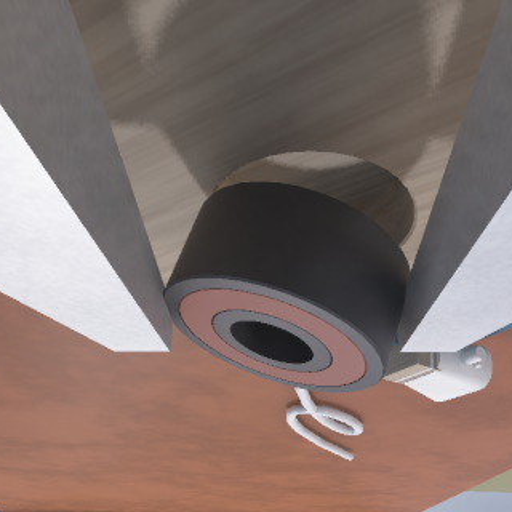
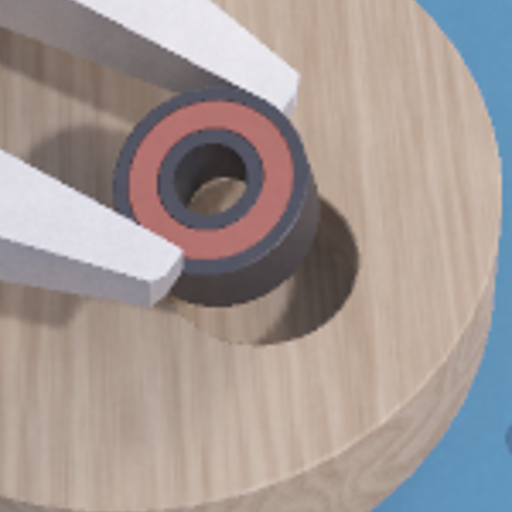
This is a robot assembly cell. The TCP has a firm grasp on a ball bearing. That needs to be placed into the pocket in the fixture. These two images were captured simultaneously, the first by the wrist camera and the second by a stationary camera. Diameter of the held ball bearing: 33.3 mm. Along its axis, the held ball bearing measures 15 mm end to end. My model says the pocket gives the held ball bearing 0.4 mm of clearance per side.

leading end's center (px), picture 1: x=302, y=259
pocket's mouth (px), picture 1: x=310, y=224
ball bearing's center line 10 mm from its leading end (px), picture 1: x=281, y=315
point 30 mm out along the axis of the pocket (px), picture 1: x=307, y=395
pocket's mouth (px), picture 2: x=258, y=258
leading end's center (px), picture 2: x=223, y=212
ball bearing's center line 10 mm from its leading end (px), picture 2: x=214, y=189
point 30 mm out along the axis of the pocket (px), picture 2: x=259, y=149
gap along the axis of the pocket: 10 mm
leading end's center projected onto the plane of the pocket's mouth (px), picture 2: x=223, y=249
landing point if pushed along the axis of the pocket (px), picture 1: x=303, y=201
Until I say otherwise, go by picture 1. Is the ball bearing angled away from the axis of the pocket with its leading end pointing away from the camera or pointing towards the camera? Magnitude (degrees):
1 degree away
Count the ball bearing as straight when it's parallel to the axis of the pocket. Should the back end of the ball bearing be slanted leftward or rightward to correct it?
It should be slanted rightward.
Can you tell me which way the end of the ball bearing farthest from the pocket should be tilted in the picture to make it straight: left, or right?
Right
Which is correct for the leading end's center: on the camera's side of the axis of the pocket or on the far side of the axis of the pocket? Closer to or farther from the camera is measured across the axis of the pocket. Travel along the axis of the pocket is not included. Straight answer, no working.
camera's side
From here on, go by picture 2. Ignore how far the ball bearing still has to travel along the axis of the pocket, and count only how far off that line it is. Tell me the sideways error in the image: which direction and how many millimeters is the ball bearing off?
Left, 6 mm
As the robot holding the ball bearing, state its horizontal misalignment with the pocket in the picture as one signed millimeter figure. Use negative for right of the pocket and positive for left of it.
+6 mm
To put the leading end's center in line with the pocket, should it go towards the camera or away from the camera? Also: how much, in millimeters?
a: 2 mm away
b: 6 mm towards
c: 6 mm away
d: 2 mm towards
d
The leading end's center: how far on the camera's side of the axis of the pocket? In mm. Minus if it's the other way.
-2
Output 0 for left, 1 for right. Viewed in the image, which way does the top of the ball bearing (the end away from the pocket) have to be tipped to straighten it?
1
